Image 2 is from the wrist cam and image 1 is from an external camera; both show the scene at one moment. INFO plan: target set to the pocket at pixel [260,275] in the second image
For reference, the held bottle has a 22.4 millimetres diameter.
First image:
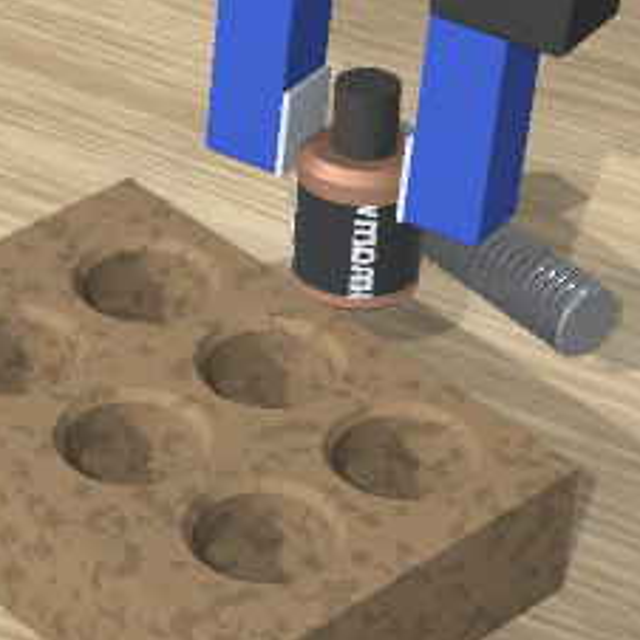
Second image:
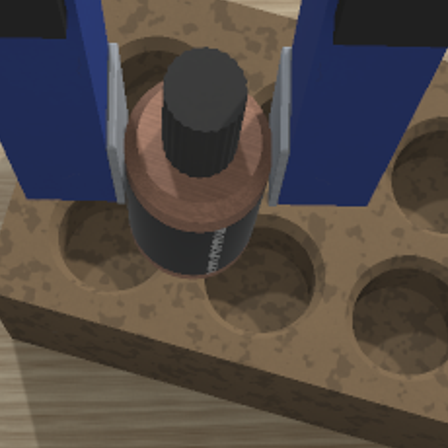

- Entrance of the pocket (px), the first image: [270, 361]
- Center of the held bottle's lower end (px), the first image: [353, 285]
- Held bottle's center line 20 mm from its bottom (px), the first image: [361, 183]
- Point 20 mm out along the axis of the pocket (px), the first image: [276, 270]
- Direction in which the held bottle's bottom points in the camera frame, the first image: [-0.04, 0.84, 0.54]
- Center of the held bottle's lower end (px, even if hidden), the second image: [190, 222]
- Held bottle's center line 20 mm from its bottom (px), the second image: [197, 165]
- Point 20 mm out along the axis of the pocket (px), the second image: [271, 226]
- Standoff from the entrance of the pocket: 22.5 mm
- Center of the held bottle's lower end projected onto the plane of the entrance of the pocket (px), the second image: [190, 278]
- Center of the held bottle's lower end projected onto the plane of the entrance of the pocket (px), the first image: [345, 387]

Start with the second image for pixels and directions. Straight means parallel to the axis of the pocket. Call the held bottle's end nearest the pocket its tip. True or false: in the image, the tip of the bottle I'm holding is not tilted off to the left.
False

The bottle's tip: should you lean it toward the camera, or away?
toward

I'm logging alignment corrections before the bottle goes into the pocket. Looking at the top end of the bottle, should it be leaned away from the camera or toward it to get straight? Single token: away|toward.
away

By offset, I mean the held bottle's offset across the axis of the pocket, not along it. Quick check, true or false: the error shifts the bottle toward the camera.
True

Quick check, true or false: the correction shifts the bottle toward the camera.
False
